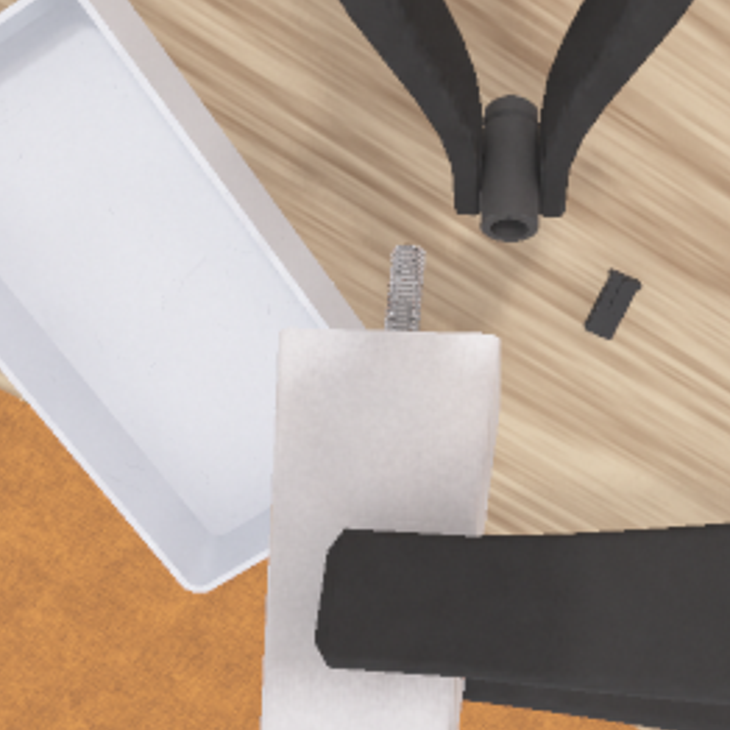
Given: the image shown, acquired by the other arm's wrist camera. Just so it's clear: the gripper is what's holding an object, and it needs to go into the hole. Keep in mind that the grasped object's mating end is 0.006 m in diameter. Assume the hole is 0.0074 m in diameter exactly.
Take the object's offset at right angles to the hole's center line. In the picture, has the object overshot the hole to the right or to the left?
It has overshot to the left.

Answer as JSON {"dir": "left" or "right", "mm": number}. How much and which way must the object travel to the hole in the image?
{"dir": "right", "mm": 18}

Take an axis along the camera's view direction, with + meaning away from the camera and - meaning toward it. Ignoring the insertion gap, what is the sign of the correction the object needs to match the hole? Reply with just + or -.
+

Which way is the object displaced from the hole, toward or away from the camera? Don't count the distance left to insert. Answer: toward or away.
toward
